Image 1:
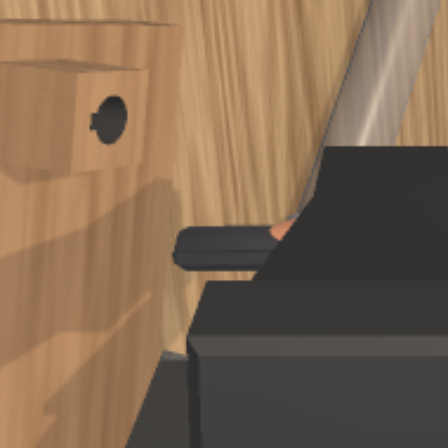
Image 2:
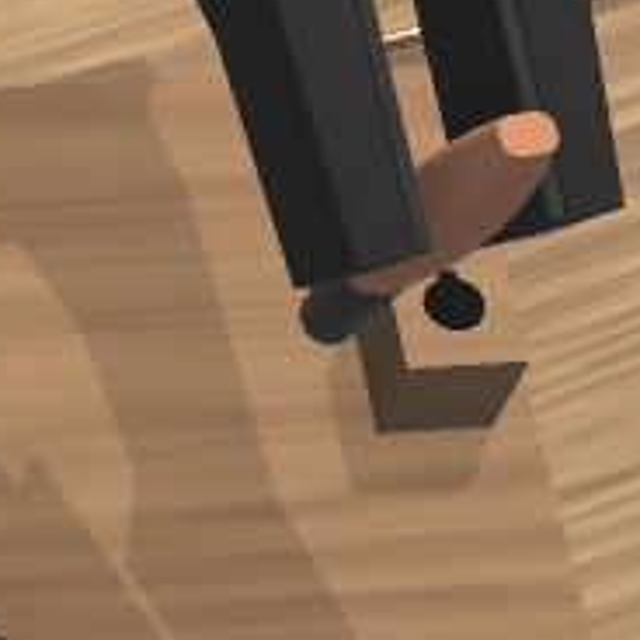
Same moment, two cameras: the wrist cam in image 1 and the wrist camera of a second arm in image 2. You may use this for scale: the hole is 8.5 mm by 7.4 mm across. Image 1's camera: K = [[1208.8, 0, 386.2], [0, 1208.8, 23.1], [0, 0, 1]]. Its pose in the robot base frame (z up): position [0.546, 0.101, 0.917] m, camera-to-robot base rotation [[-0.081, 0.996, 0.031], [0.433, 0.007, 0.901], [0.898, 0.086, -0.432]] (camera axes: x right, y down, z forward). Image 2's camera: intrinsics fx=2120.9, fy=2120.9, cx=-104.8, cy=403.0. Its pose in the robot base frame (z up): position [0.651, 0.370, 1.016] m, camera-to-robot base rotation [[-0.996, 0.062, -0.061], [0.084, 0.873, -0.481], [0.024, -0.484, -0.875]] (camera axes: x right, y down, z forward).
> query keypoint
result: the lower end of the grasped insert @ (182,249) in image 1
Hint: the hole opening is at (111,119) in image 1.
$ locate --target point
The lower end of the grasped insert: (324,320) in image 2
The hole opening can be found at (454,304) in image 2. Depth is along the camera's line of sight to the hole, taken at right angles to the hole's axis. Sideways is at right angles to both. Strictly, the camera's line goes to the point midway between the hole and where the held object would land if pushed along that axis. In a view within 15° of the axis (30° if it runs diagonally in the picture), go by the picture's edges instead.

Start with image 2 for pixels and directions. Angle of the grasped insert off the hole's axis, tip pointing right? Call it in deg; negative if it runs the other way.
-13
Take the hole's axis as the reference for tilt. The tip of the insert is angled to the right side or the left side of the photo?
It is angled to the left side.
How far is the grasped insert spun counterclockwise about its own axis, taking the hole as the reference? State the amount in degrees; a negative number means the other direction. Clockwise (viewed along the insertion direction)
10
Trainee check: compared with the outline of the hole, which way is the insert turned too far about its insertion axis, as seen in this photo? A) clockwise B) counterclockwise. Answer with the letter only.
B
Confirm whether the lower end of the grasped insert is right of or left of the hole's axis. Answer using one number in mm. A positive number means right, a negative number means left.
-12.7
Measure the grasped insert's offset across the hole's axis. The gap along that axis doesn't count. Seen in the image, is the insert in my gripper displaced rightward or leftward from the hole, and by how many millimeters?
Leftward, 12.7 mm
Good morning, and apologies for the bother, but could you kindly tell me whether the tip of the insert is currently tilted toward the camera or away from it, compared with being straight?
Away
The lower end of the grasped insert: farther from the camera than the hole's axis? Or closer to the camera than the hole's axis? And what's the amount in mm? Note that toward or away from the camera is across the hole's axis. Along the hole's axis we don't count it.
15.4 mm closer
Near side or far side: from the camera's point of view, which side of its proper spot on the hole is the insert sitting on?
Near side
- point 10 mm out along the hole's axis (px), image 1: (166,128)
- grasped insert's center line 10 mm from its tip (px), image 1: (245,248)
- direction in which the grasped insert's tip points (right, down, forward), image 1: [-0.97, 0.06, 0.24]
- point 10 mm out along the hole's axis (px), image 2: (476,257)
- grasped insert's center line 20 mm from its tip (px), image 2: (396,253)
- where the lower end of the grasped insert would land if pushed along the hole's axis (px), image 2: (307,363)
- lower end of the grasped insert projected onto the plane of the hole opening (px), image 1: (130,238)
